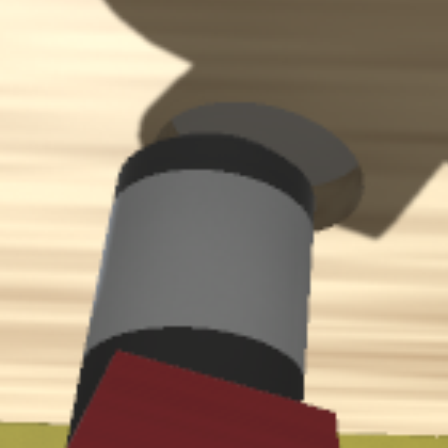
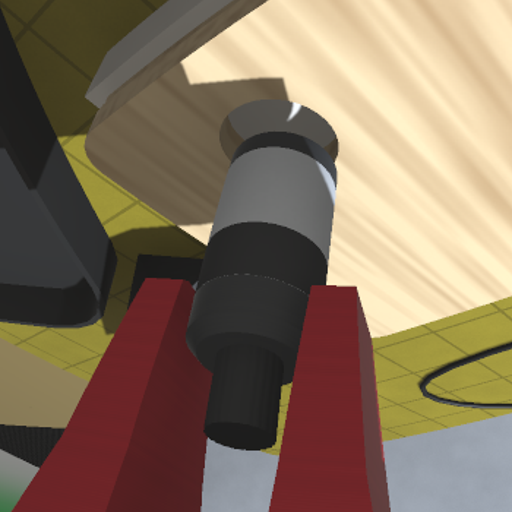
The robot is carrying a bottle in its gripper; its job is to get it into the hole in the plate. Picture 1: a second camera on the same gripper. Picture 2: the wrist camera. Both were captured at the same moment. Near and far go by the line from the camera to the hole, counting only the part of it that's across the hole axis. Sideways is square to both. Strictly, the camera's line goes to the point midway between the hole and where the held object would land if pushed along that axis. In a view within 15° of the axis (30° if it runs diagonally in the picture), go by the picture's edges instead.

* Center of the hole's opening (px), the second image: (278, 144)

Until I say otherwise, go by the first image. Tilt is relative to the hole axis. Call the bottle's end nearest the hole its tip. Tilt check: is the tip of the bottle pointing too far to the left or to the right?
left

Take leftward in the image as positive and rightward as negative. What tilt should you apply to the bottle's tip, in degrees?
-6°
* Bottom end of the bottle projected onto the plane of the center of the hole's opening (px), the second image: (286, 157)
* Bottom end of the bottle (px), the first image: (220, 180)
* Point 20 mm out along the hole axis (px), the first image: (224, 331)
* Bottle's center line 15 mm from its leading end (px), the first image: (204, 302)
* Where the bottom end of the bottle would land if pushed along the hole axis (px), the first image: (223, 165)
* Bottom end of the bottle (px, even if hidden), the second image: (285, 165)

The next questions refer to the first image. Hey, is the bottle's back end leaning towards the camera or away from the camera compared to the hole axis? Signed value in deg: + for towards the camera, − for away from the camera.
-1
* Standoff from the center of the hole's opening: 2 mm
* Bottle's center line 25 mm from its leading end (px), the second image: (264, 271)
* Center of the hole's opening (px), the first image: (260, 174)

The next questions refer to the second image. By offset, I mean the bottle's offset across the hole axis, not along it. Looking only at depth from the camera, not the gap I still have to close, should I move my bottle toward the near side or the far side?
Toward the near side.

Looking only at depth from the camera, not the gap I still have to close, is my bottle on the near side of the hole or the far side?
It's on the far side.
